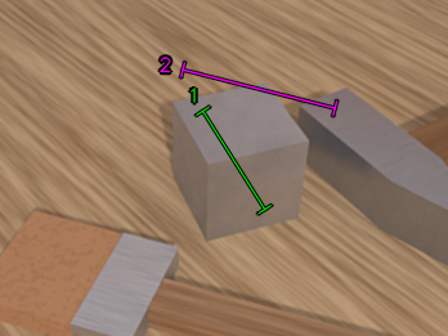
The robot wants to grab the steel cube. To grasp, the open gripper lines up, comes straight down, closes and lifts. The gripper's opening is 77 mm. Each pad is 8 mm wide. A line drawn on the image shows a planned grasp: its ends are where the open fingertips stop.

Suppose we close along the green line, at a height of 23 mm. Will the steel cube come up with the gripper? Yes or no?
Yes
